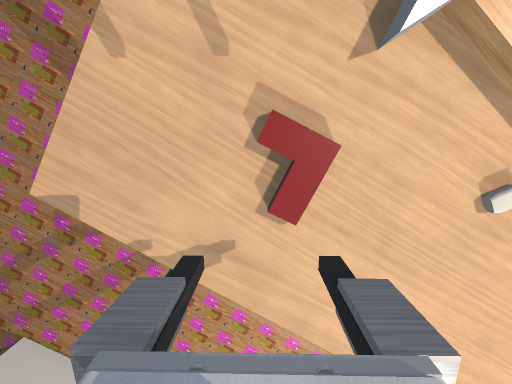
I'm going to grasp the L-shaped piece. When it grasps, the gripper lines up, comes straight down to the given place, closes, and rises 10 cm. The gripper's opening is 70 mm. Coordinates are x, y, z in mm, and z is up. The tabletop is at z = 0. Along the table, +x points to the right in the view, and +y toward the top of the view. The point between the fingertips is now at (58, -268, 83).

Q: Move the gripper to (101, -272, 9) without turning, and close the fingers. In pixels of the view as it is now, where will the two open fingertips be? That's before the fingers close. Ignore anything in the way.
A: (269, 225) and (342, 225)

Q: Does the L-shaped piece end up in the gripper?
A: No.
